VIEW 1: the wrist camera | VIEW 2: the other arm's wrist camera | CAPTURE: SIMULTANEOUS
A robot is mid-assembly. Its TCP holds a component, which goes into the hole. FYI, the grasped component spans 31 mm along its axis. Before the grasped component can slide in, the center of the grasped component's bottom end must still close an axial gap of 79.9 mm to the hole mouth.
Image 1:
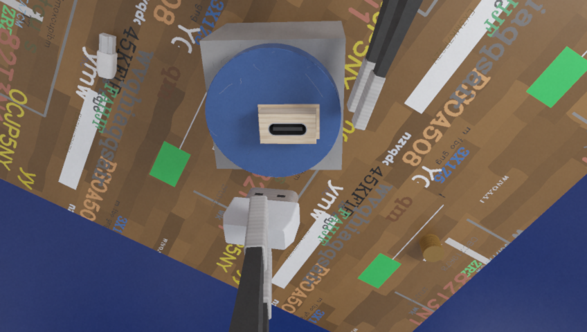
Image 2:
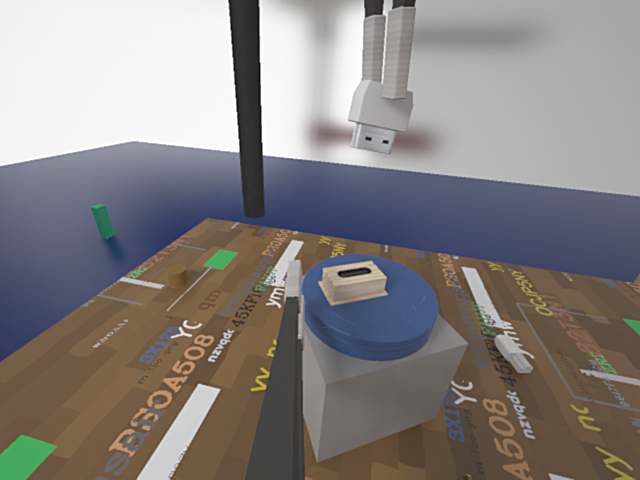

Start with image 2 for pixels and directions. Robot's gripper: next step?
Swing the component's tail end 6° left and 6° closer to the camera, pivoting on its leading end. Shift the component 1 mm right and 1 mm closer to the camera. Then guide it straight in.
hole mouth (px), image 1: [287, 129]
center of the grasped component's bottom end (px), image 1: [273, 195]
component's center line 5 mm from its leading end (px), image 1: [270, 201]
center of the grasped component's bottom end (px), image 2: [370, 150]
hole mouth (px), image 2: [354, 272]
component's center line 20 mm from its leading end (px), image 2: [380, 110]
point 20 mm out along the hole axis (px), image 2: [358, 246]
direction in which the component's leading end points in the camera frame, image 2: [-0.19, 0.90, 0.39]
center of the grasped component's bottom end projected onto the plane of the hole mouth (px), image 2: [353, 271]
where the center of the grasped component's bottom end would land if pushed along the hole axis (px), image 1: [288, 130]
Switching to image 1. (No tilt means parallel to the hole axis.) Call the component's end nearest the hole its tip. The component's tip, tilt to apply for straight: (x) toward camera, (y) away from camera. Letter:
y
